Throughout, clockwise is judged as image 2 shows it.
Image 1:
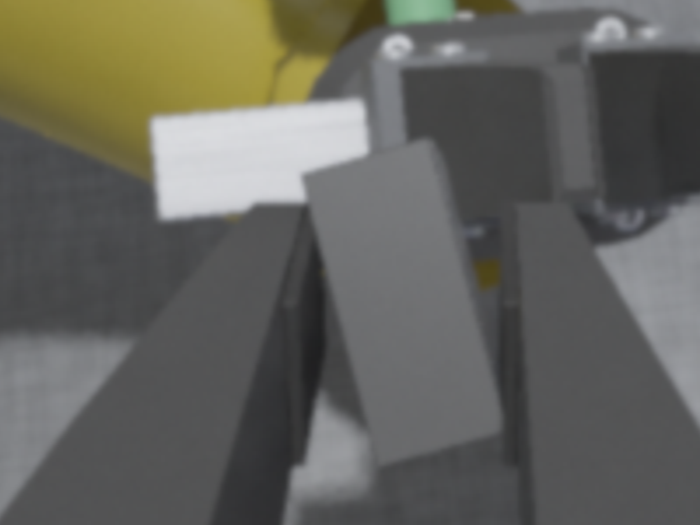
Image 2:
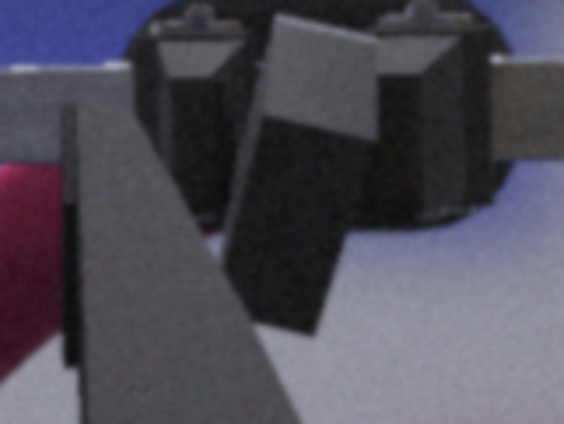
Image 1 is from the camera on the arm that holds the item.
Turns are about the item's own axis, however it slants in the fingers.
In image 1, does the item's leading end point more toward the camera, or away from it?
Away
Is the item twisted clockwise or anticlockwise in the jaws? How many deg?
16 degrees clockwise
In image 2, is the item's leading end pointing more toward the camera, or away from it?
Toward
